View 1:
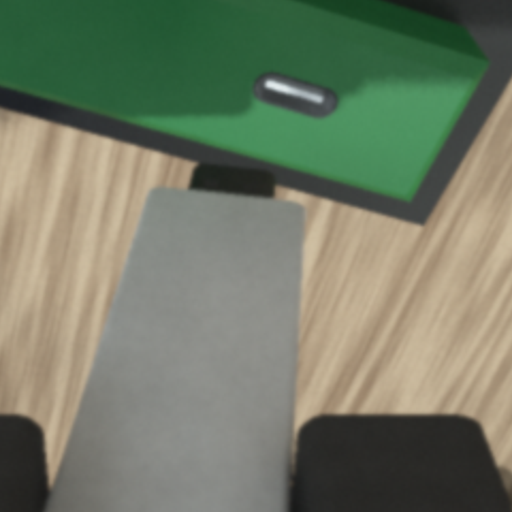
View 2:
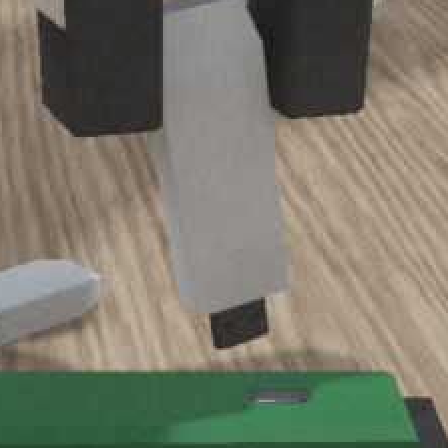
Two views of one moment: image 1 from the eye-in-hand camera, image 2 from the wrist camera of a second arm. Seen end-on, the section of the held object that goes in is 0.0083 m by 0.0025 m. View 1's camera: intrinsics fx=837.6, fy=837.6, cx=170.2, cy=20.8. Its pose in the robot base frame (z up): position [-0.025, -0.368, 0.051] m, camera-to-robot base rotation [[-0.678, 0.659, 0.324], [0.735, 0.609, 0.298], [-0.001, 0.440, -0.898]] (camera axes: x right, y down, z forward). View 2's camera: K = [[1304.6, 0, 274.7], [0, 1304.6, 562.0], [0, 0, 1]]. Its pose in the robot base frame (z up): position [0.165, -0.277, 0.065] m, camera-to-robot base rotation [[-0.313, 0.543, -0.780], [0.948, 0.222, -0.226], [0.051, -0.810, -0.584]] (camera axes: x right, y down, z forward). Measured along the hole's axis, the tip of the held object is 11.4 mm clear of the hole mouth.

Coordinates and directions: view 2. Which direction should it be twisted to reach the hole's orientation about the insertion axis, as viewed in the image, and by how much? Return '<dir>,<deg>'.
clockwise,19
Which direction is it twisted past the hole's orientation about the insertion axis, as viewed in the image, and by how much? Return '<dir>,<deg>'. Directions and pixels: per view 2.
counterclockwise,19
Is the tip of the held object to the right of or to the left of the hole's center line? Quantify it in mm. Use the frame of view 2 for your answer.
Left, 5.7 mm
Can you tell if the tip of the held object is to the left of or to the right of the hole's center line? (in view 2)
Left
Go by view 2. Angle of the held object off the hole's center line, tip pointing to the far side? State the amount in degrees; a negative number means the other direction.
4
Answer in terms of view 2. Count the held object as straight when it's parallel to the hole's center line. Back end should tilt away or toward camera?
away
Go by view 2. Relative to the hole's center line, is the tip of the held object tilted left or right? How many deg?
Right, 9 deg
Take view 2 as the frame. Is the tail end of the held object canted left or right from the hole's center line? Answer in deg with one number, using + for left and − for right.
9
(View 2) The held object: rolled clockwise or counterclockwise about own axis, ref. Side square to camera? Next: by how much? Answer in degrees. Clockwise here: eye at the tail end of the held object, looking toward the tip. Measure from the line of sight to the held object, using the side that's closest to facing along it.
Counterclockwise, 19 deg
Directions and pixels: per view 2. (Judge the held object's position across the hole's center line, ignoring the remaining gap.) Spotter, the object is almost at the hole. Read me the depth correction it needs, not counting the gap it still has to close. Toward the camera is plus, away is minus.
-5.2 mm
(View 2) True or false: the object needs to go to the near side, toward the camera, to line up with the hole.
False
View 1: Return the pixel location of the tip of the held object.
(234, 175)
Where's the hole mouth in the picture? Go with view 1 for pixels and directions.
(295, 95)
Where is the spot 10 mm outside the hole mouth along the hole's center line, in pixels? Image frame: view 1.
(308, 148)
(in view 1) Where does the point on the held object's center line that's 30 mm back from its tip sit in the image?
(184, 443)
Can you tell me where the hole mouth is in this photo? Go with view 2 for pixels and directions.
(278, 395)
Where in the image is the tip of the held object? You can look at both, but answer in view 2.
(241, 339)
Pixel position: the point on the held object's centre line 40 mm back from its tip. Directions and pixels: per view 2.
(199, 48)
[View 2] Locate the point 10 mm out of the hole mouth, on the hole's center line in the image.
(282, 334)
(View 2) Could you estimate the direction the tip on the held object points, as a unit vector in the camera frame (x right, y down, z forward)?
[0.11, 0.76, 0.64]
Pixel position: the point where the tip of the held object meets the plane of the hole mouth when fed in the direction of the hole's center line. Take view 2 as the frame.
(238, 411)
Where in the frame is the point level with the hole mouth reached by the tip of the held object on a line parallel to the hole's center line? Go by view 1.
(227, 113)
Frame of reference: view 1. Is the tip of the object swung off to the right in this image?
Yes.
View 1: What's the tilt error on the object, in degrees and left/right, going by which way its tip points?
10° right
